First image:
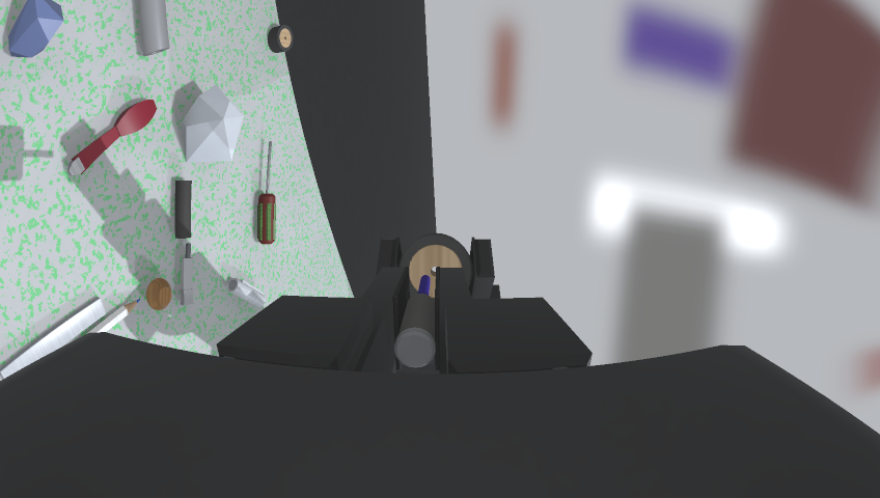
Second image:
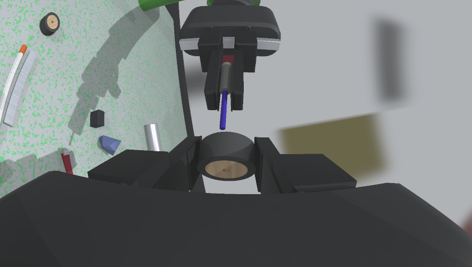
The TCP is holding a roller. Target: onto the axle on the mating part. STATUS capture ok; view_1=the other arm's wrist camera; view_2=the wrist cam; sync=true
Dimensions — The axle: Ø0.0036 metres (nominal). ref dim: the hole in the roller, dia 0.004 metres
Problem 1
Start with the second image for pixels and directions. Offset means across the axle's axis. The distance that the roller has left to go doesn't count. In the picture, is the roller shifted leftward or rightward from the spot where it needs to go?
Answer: It's shifted rightward.

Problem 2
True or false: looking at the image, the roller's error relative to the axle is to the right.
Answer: True

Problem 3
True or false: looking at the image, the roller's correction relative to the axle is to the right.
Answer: False

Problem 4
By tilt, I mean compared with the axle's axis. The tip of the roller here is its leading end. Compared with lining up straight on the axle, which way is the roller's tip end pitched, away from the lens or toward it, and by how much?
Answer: Away from the lens, 6°
